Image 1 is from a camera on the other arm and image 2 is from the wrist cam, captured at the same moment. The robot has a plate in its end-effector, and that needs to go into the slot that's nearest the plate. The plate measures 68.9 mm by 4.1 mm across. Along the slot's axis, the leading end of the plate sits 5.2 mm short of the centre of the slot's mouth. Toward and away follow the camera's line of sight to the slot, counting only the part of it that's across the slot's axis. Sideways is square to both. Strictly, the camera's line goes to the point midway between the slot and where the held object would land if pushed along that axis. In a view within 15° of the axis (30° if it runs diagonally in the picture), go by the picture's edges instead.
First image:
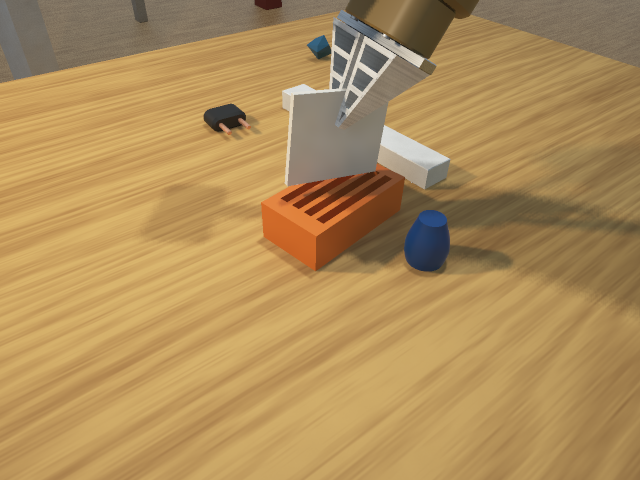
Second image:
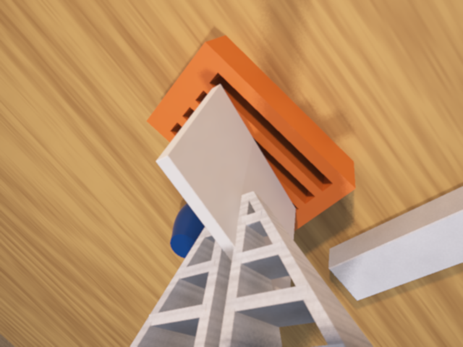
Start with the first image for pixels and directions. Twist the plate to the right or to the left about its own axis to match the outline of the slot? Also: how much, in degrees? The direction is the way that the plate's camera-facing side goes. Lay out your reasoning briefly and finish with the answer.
Across its leading end, its midline runs from [285, 185] to [373, 170]
Matched to the slot, that would run from [296, 193] to [363, 163]
So it's rolled about 19° to the left
=> Right, 19°
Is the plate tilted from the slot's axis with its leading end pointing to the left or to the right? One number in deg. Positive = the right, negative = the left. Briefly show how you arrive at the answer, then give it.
Leading end at [331, 177]
50 mm back along its center line: [341, 106]
If it were straight, that would be at [334, 108]
The difference has a component of 6.4 px to the right
At about 1.62 px/mm, that's 6.4 / 1.62 = 4.0 mm
Its back end leans asin(4.0 / 50) = 5° that way, so its leading end points to the left
=> -5
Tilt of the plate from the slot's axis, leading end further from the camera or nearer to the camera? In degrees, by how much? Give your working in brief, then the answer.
If it were straight, the plate would be seen about 57° from end-on
It's seen about 62° from end-on
Its back end leans 62 - 57 = 5° further from the camera, so its leading end points nearer to the camera
=> Nearer, 5°
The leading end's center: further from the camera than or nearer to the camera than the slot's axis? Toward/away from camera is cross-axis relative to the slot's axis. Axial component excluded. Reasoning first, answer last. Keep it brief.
The first image: leading end at [331, 177], slot at [332, 185]
The second image: leading end at [257, 153], slot at [256, 149]
Let g be the gap along the axis, d the offset away from the first image's camera, and s the offset to the right in the first image
s ≈ -0.5 mm
In the first image it looks 5.2 mm out along the axis: 0.83 g + 0.56 d = 5.2
In the second image it looks 1.2 mm across the axis (right is positive): 0.91 d + 0.42 s = 1.2
Solving: g = 5.2 mm, d = 1.5 mm
=> Further
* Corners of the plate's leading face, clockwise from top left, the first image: [284, 183], [372, 168], [375, 171], [287, 186]
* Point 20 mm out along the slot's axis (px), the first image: [333, 159]
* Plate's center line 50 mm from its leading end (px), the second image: [236, 226]
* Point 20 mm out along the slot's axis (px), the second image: [245, 167]
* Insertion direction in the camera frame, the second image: [0.27, -0.45, 0.85]
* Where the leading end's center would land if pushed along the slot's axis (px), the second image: [259, 148]
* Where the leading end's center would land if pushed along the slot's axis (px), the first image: [331, 183]
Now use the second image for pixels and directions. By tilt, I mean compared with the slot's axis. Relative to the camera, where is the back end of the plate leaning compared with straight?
Away from the camera
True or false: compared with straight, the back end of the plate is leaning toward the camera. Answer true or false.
false
